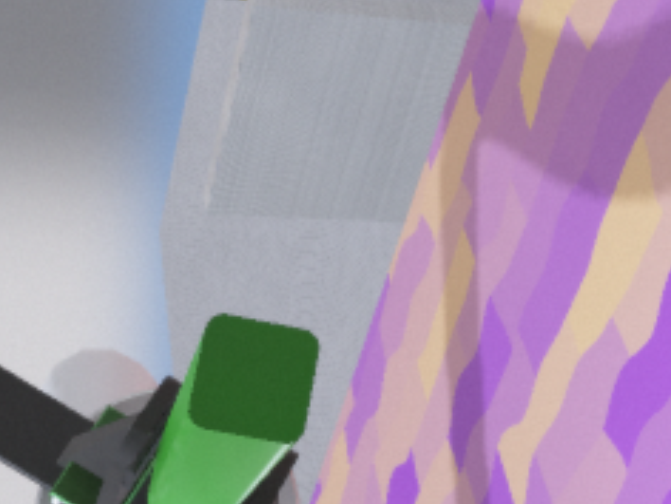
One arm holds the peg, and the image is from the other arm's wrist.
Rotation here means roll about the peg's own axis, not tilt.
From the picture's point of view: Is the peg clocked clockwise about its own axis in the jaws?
no
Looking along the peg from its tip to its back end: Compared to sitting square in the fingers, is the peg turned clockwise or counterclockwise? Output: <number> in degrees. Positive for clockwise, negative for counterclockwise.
-21
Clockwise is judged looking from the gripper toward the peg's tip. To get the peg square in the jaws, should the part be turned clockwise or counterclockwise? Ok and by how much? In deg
counterclockwise, 21°
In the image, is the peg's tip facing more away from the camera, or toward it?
toward
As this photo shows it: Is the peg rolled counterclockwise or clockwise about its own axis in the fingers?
counterclockwise
